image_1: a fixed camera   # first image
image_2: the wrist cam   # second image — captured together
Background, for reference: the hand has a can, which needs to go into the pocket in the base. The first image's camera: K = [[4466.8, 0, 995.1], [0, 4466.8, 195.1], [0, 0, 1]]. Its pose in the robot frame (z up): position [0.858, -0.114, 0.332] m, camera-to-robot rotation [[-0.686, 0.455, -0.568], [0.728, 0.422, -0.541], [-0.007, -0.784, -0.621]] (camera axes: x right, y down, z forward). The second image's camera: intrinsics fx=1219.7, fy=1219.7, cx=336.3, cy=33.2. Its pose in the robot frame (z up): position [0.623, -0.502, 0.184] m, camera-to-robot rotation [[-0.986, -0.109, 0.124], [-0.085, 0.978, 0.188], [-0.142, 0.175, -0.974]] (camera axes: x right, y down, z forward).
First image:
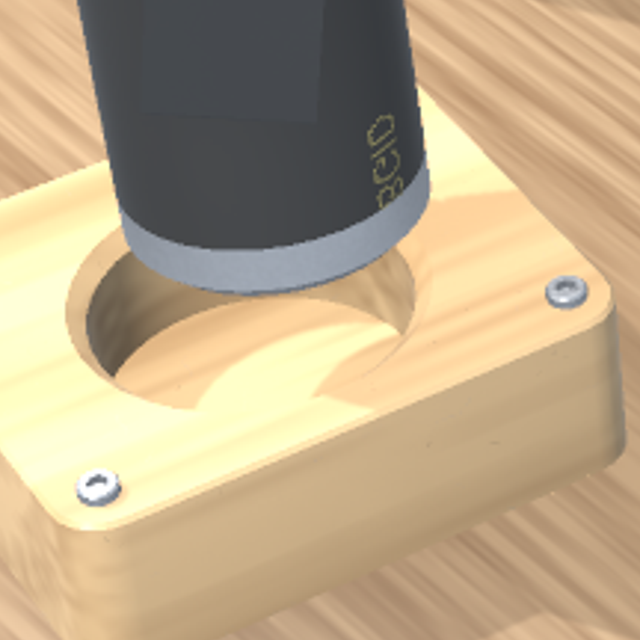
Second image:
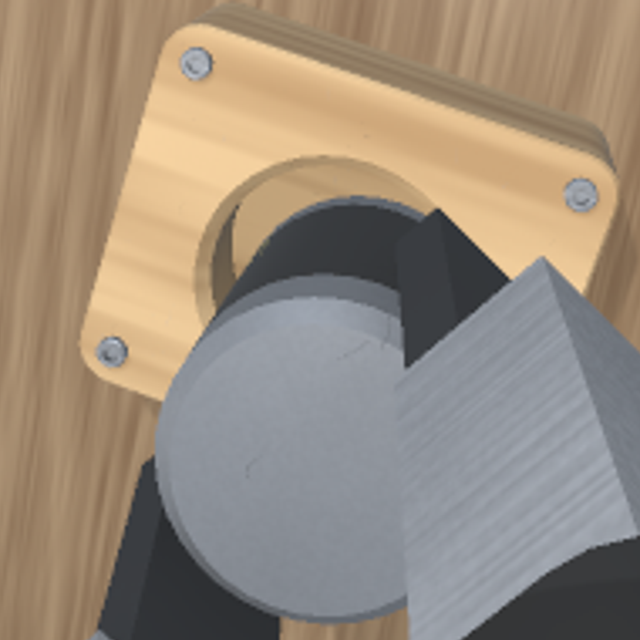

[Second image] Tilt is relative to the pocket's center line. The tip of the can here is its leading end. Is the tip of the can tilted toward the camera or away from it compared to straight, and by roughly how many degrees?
Away from the camera, 5°

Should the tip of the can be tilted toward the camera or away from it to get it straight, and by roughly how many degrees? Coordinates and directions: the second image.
Toward the camera, 5°

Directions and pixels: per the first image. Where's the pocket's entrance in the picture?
[249, 292]

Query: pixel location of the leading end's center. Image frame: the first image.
[279, 217]

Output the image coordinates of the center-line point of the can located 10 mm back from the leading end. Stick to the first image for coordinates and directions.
[266, 141]

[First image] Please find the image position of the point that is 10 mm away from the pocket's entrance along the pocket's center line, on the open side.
[239, 221]

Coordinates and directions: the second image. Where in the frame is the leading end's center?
[362, 313]

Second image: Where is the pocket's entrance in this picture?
[329, 290]

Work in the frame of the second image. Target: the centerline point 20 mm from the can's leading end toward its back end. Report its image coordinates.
[347, 366]

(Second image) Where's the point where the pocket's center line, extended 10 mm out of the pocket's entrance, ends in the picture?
[319, 319]

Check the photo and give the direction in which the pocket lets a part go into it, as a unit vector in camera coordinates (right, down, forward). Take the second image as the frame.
[0.14, -0.18, 0.97]

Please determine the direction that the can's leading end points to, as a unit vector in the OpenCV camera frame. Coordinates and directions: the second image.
[0.11, -0.09, 0.99]

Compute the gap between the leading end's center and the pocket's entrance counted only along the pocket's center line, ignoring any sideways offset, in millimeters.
7.0

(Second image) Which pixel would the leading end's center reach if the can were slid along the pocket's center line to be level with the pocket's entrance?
[368, 293]

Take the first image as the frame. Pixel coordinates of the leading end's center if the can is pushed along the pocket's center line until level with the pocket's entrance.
[286, 267]
